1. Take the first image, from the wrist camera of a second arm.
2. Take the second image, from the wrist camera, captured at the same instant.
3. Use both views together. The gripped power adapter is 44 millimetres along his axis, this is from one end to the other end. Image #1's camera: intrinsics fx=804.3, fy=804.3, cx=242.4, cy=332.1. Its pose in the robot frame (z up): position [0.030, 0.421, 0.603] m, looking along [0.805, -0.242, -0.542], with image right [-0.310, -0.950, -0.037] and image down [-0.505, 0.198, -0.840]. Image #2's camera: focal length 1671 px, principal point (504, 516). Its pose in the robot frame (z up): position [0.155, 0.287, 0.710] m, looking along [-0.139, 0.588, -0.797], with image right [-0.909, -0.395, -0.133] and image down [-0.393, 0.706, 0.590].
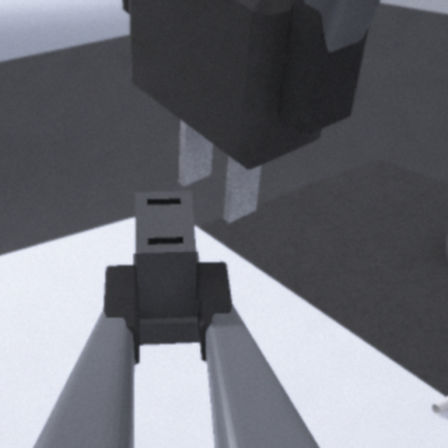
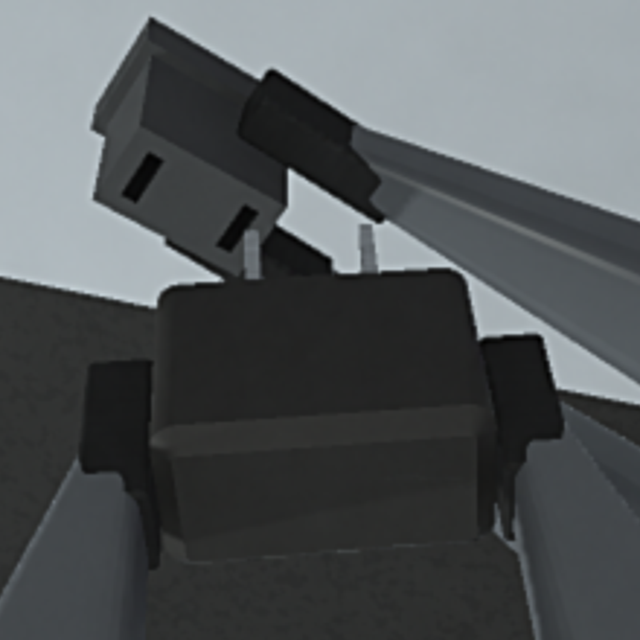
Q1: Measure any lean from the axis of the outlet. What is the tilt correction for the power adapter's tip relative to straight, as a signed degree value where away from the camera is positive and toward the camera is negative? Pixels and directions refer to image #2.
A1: -1.5°
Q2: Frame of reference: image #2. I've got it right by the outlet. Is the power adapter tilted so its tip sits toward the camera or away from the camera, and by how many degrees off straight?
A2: Tip away from the camera, 1.5°
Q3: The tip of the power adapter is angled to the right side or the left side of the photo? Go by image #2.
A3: It is angled to the left side.
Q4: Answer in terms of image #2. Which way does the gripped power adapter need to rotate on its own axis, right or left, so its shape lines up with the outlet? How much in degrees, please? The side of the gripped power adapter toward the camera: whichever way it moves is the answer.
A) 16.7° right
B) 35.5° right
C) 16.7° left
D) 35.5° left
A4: B
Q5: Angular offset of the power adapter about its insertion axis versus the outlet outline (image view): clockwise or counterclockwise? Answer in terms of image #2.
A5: counterclockwise
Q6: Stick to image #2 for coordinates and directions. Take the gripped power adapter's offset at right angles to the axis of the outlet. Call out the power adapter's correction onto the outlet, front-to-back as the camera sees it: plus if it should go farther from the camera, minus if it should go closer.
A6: +3.5 mm
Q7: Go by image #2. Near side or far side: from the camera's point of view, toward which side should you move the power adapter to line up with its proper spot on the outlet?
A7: Far side
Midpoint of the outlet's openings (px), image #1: (164, 220)
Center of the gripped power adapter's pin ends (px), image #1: (216, 197)
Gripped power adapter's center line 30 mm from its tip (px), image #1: (228, 40)
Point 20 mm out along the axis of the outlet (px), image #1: (161, 133)
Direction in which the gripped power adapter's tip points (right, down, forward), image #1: [-0.08, 0.68, 0.73]
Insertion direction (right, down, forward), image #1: [-0.04, 0.70, 0.71]
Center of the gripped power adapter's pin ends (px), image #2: (310, 249)
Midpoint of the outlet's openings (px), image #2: (190, 203)
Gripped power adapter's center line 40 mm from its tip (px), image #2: (327, 471)
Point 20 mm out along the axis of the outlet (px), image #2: (179, 299)
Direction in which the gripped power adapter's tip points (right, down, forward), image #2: [-0.13, -0.65, 0.75]
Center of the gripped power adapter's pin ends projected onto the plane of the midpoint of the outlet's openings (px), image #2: (310, 189)
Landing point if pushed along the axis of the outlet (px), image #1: (215, 254)
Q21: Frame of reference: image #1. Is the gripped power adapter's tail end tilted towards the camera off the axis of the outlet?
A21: Yes
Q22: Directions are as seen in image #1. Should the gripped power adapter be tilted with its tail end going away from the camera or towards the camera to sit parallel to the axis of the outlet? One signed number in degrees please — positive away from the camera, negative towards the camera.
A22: 1.5
